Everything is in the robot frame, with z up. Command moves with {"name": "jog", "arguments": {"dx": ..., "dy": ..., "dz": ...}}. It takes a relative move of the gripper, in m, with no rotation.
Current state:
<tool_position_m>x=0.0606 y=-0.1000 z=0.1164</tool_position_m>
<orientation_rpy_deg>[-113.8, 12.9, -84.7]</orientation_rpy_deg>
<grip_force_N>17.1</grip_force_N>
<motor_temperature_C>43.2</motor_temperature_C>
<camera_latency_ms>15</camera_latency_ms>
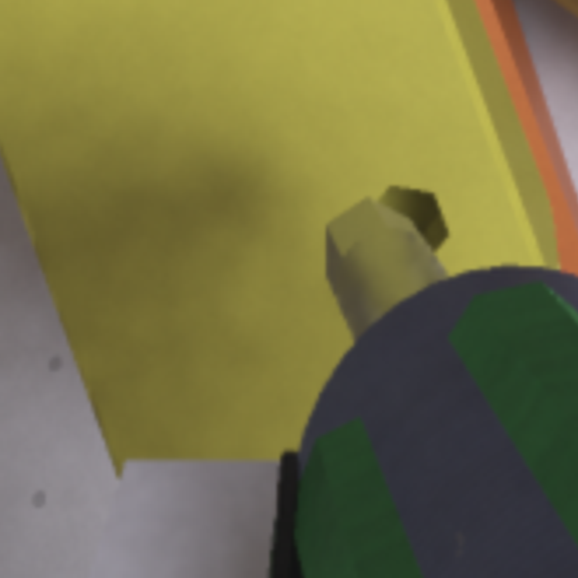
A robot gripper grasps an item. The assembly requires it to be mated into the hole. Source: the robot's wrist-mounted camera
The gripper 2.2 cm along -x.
{"name": "jog", "arguments": {"dx": -0.0220, "dy": 0.0000, "dz": 0.0000}}
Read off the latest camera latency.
15 ms
